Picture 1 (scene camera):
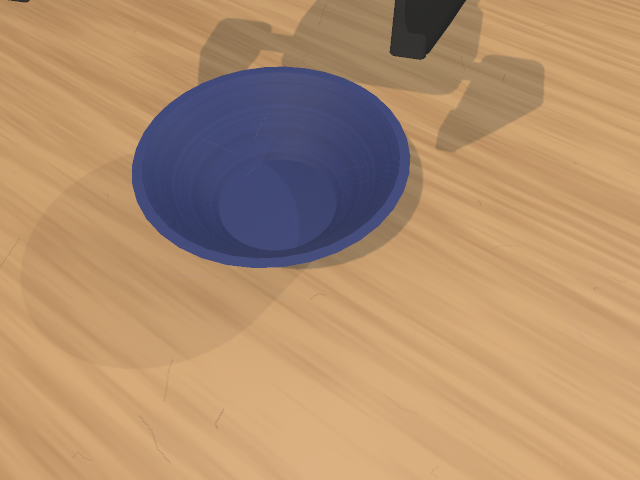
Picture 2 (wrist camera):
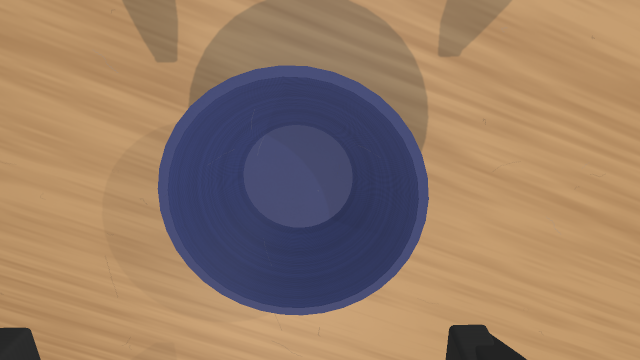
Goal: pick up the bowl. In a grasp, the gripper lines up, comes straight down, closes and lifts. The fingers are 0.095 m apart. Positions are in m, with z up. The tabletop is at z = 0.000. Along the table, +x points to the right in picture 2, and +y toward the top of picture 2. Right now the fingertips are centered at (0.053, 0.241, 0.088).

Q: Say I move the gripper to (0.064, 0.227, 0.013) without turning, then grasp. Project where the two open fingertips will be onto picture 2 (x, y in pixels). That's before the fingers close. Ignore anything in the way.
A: (190, 244) and (417, 241)

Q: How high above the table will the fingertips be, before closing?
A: 0.013 m

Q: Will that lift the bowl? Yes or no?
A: Yes
